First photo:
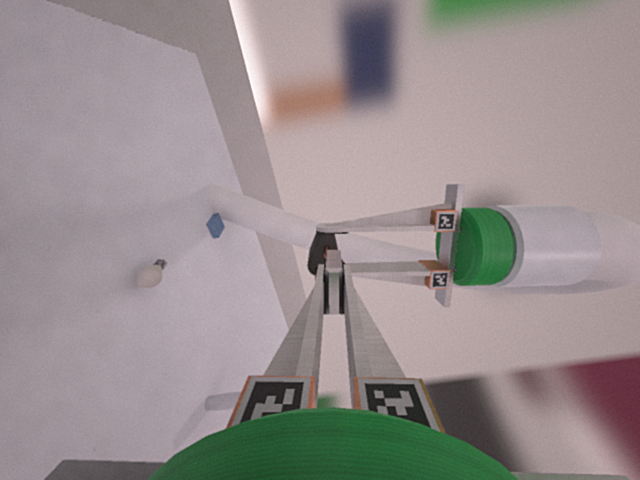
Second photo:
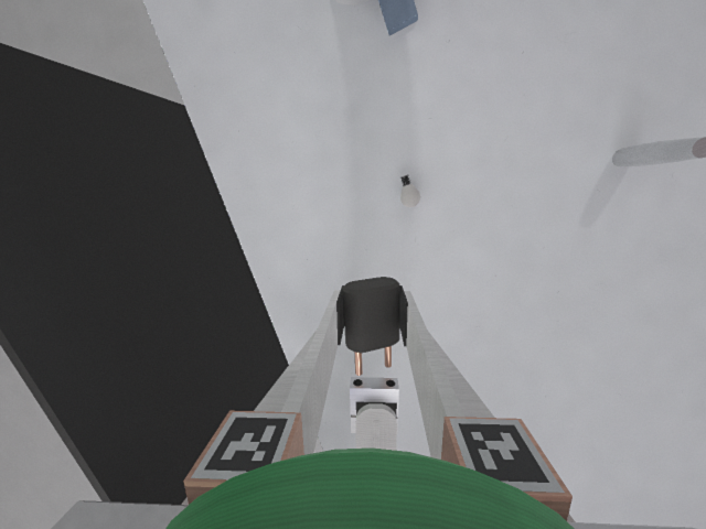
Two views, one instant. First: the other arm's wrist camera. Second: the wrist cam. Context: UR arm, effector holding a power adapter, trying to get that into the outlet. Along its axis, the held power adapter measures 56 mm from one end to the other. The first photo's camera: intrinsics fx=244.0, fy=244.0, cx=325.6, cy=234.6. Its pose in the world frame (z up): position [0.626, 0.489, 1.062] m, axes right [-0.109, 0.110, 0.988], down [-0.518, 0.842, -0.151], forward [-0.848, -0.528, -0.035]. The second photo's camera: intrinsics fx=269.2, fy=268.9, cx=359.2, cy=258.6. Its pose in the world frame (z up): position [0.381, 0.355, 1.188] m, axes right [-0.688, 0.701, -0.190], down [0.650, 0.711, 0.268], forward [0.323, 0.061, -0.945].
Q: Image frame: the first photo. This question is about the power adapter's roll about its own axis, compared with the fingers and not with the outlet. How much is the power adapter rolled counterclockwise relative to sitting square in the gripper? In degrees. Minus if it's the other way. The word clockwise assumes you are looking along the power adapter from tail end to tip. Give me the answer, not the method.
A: +22
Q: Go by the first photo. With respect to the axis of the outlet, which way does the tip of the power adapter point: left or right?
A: right
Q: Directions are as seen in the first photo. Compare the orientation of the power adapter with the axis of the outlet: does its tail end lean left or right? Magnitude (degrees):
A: left, 3°
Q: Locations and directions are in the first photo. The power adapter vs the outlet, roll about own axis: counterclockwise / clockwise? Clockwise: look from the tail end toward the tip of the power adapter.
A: counterclockwise
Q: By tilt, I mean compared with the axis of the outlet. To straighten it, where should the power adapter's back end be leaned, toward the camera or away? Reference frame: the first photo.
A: It should be leaned away from the camera.
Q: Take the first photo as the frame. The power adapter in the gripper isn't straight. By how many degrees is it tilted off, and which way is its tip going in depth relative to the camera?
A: 2°, tip away from the camera
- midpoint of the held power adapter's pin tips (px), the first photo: (322, 267)
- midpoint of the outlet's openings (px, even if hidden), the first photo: (333, 269)
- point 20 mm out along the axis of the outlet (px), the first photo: (333, 259)
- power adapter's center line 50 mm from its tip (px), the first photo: (322, 246)
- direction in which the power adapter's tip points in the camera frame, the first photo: [0.02, 0.26, -0.97]
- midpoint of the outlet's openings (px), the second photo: (374, 383)
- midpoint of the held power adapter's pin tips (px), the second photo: (373, 369)
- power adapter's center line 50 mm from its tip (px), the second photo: (371, 292)
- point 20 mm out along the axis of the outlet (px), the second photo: (374, 353)
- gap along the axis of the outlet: 2.6 mm
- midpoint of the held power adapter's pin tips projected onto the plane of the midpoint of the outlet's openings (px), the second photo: (373, 373)
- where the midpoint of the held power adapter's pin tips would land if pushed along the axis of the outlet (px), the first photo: (322, 269)
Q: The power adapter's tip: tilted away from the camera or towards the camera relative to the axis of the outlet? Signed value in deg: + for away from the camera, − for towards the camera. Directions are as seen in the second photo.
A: -3
